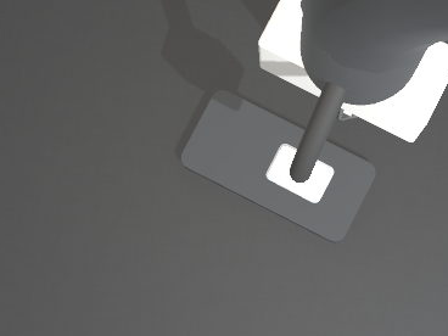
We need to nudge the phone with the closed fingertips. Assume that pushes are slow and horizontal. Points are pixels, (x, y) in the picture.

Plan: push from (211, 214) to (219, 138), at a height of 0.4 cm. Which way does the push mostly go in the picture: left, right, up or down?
up

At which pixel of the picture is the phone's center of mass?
(278, 166)

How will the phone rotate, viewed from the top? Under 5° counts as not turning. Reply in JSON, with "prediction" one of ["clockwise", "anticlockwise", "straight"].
{"prediction": "clockwise"}
